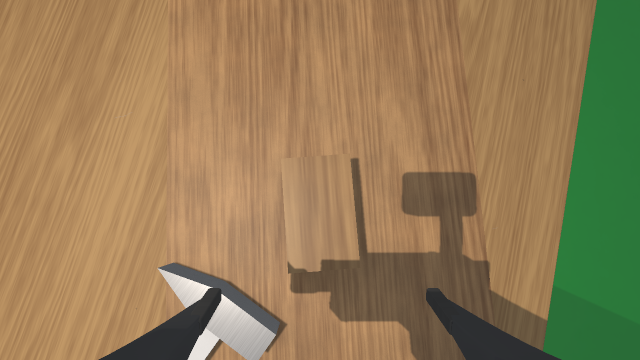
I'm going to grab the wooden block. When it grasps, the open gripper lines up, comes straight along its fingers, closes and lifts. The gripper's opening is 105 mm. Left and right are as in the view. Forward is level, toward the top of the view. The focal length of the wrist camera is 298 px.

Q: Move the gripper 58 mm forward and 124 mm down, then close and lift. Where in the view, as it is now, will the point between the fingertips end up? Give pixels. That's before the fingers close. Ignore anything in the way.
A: [319, 197]

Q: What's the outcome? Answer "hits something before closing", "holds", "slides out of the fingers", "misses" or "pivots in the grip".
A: holds

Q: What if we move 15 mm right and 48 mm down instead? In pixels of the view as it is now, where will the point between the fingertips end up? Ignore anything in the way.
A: [344, 275]

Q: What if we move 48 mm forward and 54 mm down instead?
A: [321, 204]

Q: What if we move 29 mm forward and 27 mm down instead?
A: [322, 233]

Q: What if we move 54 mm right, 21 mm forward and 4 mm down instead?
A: [424, 250]

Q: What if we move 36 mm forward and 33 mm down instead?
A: [322, 222]

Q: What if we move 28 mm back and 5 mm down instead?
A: [324, 346]

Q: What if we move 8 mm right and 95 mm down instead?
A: [330, 264]

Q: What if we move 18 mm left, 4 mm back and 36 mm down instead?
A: [293, 286]
